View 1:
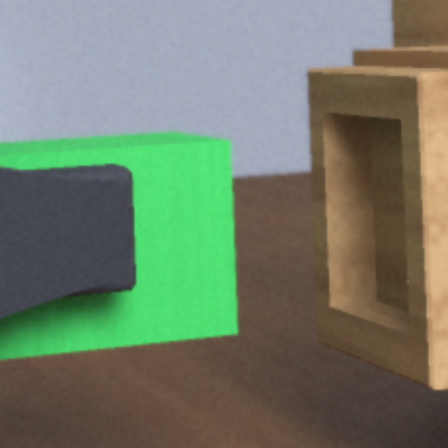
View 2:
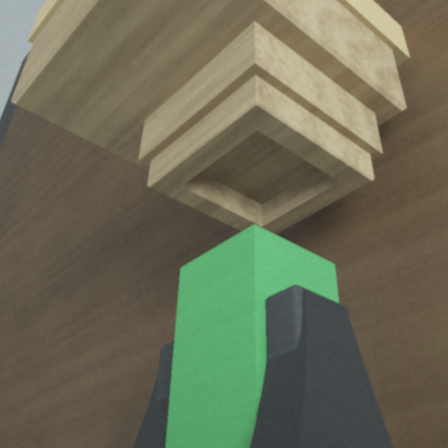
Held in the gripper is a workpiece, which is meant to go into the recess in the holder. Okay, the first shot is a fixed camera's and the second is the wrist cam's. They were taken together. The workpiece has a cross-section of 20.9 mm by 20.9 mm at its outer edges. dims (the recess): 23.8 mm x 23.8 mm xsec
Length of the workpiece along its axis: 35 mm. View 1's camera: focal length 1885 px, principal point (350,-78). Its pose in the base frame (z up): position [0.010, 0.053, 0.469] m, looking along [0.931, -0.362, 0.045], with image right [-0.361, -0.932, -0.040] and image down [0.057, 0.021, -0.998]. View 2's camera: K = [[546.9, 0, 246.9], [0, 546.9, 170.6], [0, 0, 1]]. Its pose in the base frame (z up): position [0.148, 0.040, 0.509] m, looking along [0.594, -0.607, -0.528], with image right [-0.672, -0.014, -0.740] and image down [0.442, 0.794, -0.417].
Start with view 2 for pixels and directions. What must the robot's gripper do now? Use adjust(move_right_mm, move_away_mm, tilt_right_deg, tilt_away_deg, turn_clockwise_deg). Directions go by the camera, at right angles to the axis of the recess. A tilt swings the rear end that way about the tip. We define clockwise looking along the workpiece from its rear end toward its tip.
adjust(0.8, -0.5, 0, 0, 0)
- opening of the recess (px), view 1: (363,217)
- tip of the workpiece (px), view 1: (204,227)
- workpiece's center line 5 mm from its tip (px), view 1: (161,231)
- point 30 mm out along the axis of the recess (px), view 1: (114,238)
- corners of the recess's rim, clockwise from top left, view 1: (322,111), (400,119), (409,334), (330,306)
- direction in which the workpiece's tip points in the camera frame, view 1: [0.92, -0.02, 0.38]
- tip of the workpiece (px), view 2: (257,265)
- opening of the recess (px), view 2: (260,183)
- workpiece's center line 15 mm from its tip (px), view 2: (258,342)
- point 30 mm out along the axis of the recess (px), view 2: (262,318)
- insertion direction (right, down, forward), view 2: [0.00, -0.78, 0.62]
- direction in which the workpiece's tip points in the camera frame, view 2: [0.00, -0.78, 0.62]
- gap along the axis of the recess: 0.0193 m
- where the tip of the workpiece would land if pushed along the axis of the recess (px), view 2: (256,185)
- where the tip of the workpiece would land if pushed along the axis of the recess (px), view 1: (360,214)
